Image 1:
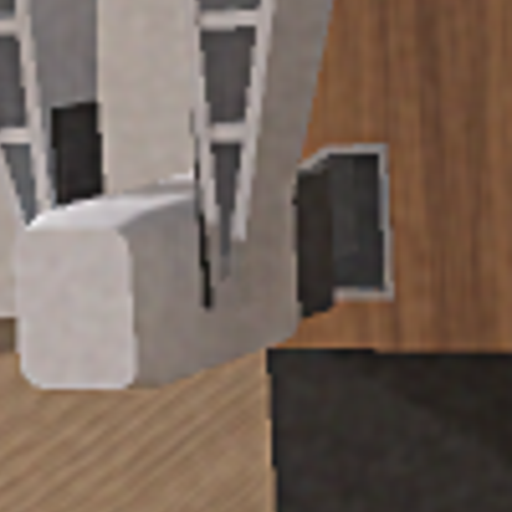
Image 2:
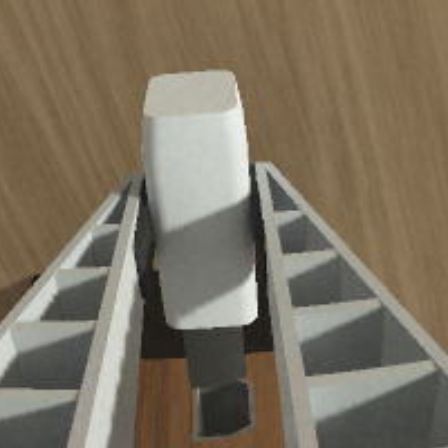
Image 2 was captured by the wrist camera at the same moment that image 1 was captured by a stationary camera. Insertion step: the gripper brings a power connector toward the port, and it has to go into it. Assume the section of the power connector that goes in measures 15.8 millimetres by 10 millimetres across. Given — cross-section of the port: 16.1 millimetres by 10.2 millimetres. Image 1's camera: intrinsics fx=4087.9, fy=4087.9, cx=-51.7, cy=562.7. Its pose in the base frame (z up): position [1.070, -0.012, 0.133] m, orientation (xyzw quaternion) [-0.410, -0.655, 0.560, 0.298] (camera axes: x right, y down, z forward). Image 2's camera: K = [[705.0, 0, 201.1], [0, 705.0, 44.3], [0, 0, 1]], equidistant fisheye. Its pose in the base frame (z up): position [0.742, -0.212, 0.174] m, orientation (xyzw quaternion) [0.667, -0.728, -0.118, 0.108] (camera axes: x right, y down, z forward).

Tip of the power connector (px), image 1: (293, 237)
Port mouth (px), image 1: (341, 222)
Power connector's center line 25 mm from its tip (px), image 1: (197, 268)
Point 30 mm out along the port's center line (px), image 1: (232, 258)
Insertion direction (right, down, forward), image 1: [0.49, -0.20, 0.85]
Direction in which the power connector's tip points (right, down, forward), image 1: [0.49, -0.20, 0.85]
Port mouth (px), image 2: (223, 405)
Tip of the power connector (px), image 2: (217, 358)
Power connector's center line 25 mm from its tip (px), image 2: (206, 251)
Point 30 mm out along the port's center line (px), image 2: (210, 291)
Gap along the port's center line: 13.6 mm
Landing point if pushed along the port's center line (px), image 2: (223, 405)
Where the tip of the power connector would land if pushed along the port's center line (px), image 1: (342, 222)

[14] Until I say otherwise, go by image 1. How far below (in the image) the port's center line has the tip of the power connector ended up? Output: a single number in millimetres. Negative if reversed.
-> 0.0

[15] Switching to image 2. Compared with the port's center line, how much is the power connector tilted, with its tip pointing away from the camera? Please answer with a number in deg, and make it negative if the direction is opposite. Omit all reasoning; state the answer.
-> 0
